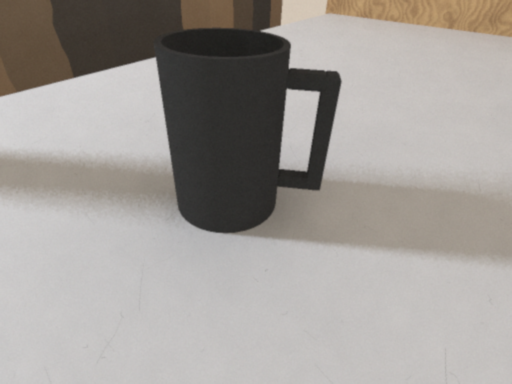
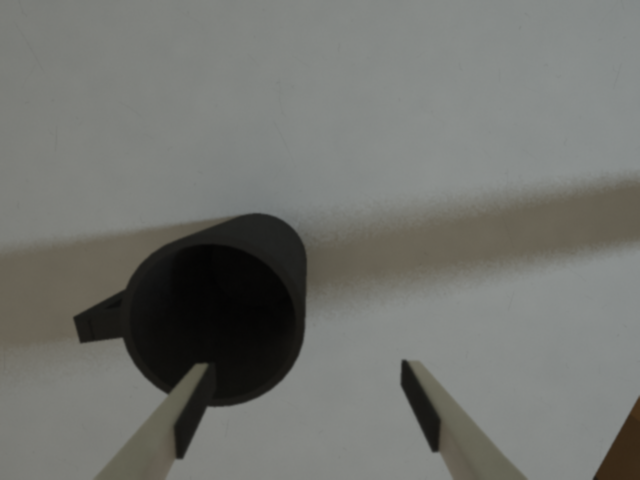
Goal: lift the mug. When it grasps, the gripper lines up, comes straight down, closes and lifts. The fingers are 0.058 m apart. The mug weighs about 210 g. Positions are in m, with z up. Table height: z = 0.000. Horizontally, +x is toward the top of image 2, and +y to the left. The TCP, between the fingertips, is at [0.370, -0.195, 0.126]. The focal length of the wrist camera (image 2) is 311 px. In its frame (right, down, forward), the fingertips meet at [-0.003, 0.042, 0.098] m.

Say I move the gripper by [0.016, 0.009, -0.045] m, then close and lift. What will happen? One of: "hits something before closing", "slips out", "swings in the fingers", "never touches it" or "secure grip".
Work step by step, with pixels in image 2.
Open fingertips: [223, 283] and [353, 282]
Their height above the table: 0.081 m
Way in: clear.
The fingers overlap it by 0.022 m from their tips.
Width at the pads: 0.005 m
Once gripped, the pads press on it head-on.
Weight: about 210 g
Center of mass: [233, 282], 0.039 m horizontally from the middle of where it's gripped
The pads can hold that.
Answer: secure grip

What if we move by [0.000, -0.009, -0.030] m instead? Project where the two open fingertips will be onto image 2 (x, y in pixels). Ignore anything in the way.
[259, 330] and [399, 328]

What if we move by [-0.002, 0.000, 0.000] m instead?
[216, 379] and [400, 376]
